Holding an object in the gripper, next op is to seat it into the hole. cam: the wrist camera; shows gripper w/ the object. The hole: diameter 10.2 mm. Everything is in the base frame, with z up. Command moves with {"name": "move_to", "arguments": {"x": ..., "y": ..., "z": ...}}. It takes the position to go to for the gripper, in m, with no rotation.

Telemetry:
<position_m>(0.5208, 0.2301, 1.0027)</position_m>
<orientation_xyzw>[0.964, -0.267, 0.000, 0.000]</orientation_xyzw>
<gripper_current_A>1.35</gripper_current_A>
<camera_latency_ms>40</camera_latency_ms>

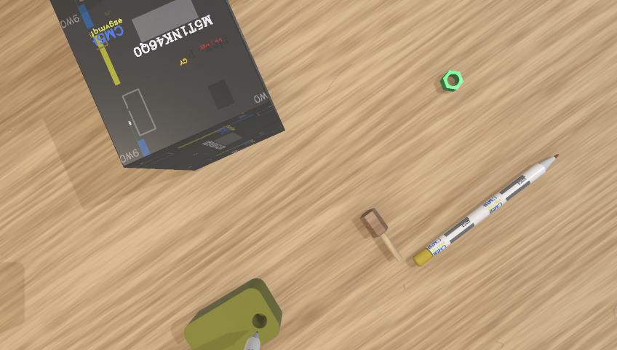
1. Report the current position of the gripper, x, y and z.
(0.5208, 0.2301, 1.0027)
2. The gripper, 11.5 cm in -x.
{"name": "move_to", "arguments": {"x": 0.4058, "y": 0.2301, "z": 1.0027}}
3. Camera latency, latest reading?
40 ms
